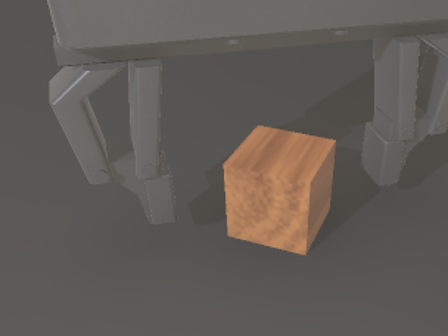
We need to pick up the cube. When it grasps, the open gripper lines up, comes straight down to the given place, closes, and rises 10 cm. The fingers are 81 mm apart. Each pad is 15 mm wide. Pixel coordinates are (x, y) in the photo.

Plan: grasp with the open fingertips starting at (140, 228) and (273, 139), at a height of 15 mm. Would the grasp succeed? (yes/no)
no
